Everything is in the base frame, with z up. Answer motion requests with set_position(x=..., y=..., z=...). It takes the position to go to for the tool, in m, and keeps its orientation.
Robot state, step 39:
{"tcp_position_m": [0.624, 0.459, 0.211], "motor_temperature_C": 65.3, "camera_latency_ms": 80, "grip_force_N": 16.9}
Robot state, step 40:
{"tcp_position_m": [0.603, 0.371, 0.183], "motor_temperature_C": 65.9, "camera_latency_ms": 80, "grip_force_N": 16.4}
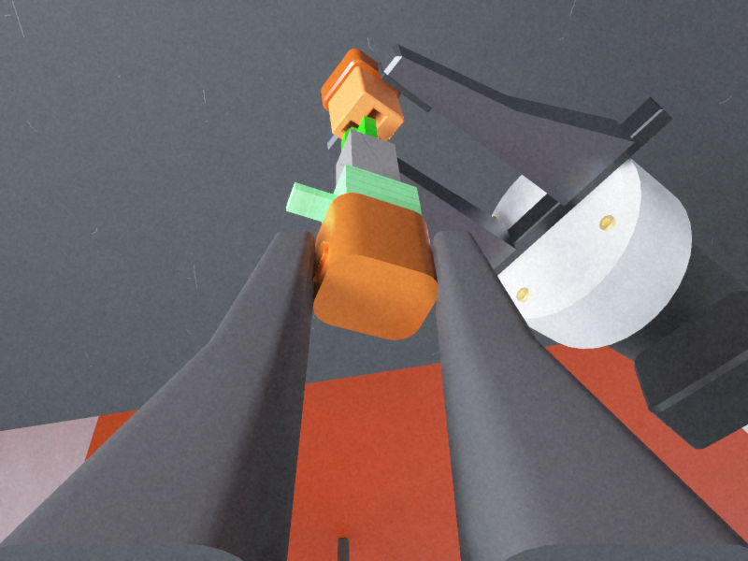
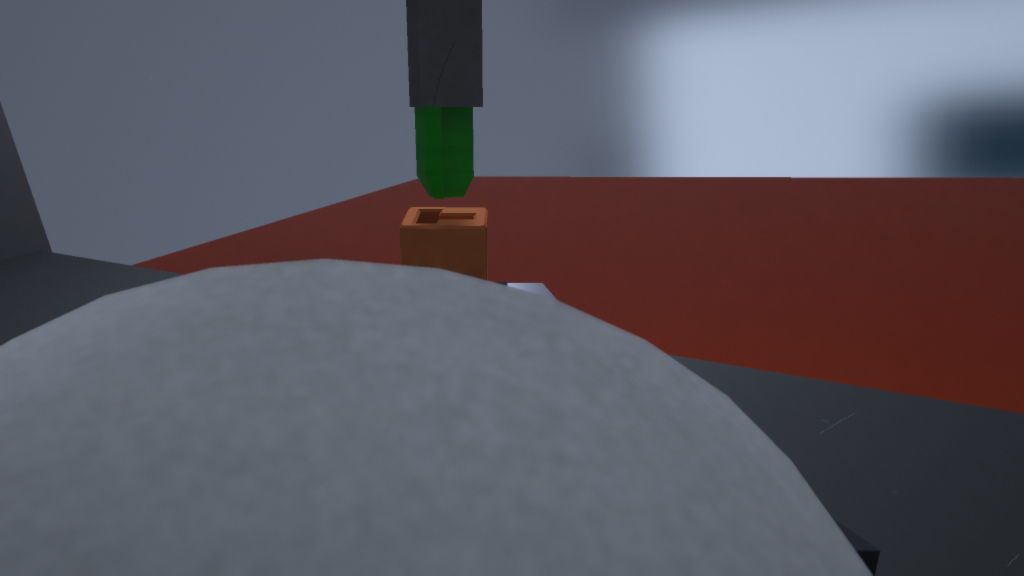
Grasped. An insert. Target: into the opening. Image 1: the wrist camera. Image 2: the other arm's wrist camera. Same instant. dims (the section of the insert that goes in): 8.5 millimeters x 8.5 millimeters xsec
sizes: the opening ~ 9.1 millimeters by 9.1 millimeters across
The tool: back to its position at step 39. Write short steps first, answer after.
Now at [0.603, 0.371, 0.183]
Move by [0.021, 0.088, 0.028]
x: 0.603 + 0.021 = 0.624
y: 0.371 + 0.088 = 0.459
z: 0.183 + 0.028 = 0.211
Final answer: set_position(x=0.624, y=0.459, z=0.211)
